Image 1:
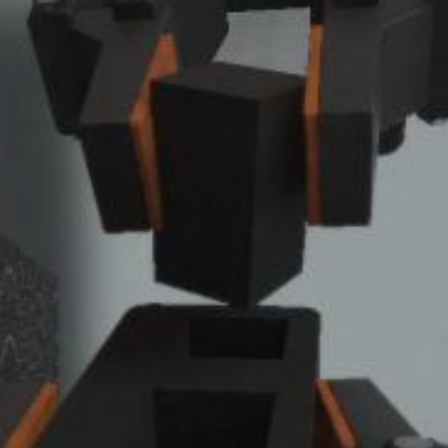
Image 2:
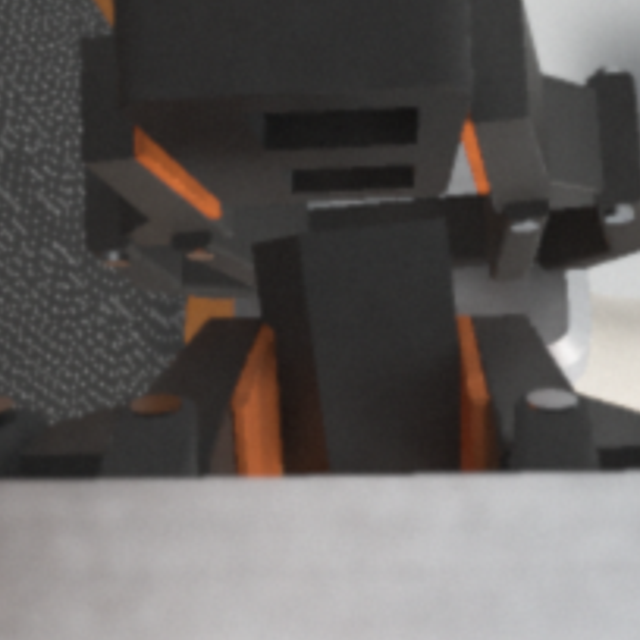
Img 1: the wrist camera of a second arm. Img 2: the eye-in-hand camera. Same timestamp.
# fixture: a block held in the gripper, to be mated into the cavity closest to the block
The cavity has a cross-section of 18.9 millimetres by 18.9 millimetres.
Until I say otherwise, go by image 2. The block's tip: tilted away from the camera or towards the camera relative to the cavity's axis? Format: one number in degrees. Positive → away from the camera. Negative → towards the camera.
-6

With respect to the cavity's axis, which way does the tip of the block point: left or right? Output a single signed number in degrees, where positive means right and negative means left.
-5

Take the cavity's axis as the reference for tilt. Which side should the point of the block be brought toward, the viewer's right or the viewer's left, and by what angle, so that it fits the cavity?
The viewer's right, 5°

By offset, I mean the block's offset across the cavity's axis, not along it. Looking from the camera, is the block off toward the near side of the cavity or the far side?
Far side

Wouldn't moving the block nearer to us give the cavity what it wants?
Yes

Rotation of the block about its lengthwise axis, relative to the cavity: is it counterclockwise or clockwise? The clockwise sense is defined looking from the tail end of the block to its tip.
clockwise

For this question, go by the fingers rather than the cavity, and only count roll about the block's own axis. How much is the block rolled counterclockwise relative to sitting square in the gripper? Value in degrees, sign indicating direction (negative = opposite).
-25

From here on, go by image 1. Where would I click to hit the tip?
[229, 276]

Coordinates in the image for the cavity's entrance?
[232, 336]

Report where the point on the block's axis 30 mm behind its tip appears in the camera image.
[236, 84]

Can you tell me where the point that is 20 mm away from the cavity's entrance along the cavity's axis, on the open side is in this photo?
[228, 221]

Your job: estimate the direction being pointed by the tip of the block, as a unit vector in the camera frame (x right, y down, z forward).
[-0.05, 0.83, 0.56]

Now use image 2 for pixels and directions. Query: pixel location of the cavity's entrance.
[336, 130]

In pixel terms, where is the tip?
[344, 231]

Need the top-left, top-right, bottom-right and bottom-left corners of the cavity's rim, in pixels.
[242, 114], [419, 106], [417, 144], [265, 151]

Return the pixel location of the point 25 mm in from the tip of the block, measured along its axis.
[371, 437]

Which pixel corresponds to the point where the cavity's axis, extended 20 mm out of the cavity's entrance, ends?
[345, 302]

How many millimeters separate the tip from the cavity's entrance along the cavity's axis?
11.4 mm

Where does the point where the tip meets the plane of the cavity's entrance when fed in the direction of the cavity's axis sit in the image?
[339, 134]

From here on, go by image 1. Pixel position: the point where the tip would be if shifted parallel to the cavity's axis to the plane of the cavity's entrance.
[231, 341]
